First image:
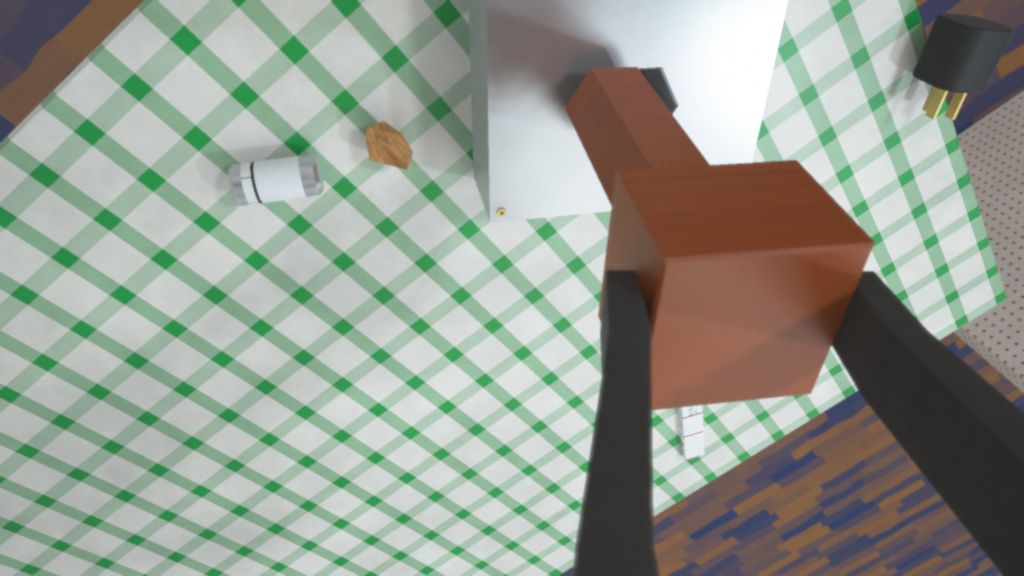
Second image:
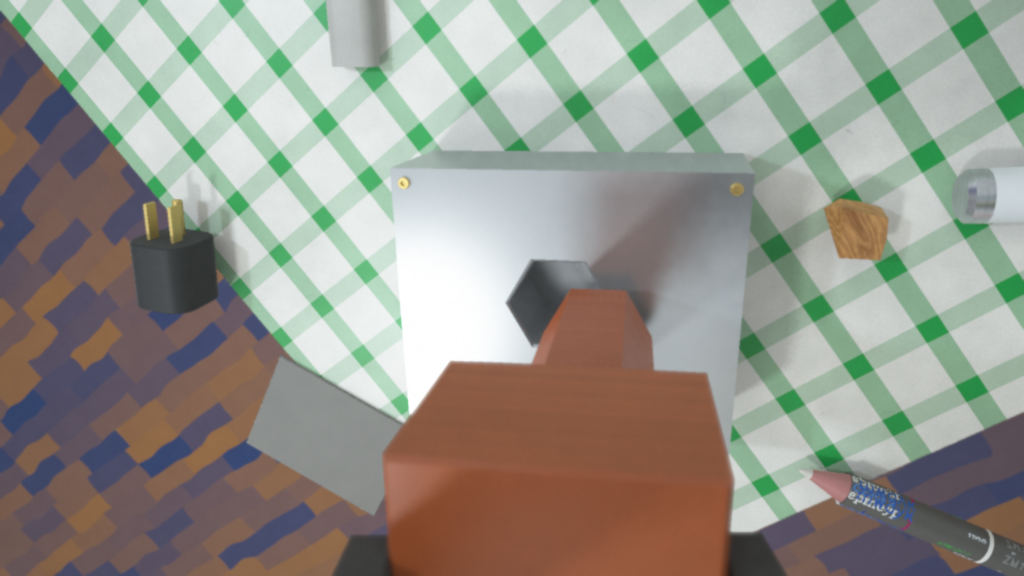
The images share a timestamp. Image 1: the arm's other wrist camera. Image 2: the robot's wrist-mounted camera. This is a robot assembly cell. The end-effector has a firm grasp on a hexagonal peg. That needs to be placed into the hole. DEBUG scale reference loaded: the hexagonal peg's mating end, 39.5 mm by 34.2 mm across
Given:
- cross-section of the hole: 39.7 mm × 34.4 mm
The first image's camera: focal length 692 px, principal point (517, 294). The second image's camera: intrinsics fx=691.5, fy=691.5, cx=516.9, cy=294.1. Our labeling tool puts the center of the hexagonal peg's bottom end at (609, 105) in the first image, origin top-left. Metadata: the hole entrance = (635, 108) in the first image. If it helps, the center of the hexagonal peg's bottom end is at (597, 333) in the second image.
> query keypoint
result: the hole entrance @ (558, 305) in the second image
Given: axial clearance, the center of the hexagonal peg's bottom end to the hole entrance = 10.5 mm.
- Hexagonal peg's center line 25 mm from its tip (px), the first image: (624, 131)
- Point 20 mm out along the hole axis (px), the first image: (651, 125)
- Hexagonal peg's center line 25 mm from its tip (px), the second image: (593, 357)
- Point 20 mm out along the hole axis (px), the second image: (549, 324)
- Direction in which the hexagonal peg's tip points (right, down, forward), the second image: [0.16, -0.27, 0.95]
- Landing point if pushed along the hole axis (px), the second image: (600, 323)
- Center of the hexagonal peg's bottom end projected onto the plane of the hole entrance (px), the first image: (601, 97)
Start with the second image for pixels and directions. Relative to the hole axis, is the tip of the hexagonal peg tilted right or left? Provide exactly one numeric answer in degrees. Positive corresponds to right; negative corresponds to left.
-1.9
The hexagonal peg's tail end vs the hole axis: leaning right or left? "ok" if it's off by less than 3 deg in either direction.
ok
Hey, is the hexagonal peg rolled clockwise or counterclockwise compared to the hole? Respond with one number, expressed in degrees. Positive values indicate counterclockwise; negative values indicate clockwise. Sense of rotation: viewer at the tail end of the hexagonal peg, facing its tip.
0.0
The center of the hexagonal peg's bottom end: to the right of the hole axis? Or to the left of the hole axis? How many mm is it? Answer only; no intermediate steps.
17.4 mm right
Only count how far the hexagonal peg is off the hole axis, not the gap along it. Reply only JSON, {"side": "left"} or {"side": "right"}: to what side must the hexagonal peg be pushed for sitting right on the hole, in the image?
{"side": "left"}
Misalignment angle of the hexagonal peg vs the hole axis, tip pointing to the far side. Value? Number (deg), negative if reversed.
4.7
